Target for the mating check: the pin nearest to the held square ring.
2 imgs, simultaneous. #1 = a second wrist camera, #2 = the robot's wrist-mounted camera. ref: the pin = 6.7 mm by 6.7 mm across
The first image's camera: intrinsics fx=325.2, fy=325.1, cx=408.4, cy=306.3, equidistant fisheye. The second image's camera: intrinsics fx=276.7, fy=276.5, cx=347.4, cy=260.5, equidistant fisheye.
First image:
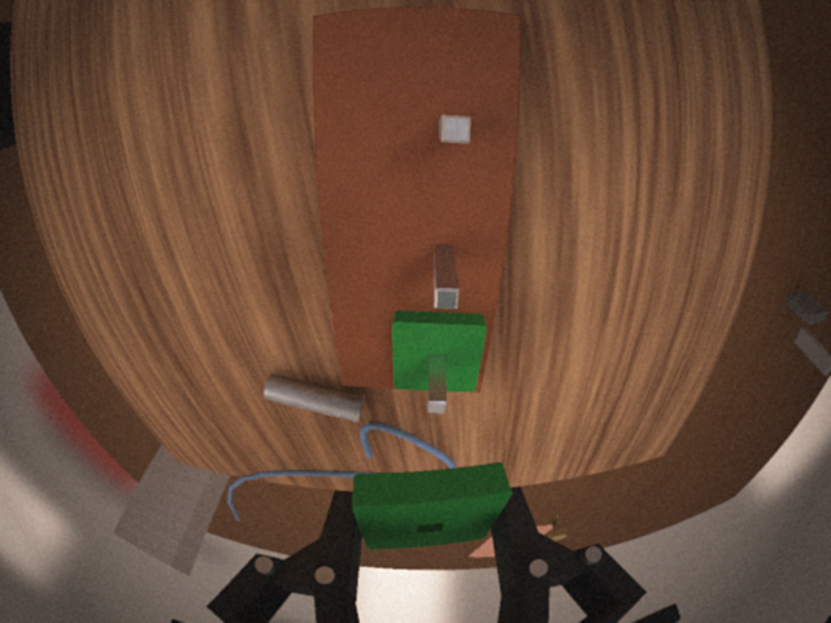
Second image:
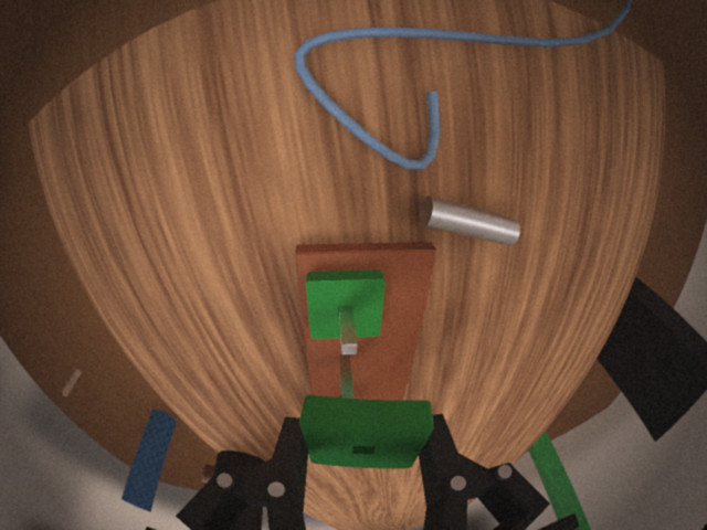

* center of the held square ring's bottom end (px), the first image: [426, 500]
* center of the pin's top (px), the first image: [436, 408]
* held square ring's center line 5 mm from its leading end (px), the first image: [428, 515]
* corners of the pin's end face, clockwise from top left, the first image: [430, 403], [444, 404], [443, 413], [429, 412]
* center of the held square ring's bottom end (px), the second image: [364, 427]
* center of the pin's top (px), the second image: [349, 350]
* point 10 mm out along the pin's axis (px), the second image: [351, 367]
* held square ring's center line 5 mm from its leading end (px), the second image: [364, 439]
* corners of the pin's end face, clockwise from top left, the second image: [343, 346], [355, 346], [355, 354], [343, 354]
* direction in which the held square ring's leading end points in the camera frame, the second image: [0.08, -0.47, 0.88]
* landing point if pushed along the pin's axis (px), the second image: [355, 351]
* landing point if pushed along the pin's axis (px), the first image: [430, 407]
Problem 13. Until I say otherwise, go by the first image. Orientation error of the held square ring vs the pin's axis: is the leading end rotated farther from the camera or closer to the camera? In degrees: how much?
0°
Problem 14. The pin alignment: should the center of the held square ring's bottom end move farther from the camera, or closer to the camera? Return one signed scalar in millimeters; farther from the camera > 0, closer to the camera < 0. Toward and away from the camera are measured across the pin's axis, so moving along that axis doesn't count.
0.8
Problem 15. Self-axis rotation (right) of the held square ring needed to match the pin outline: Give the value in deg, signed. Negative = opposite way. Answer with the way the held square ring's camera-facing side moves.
0
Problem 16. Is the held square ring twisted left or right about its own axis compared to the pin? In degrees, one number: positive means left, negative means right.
0
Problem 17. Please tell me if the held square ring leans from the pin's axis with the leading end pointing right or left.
left
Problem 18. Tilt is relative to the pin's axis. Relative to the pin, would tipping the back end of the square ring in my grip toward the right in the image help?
No
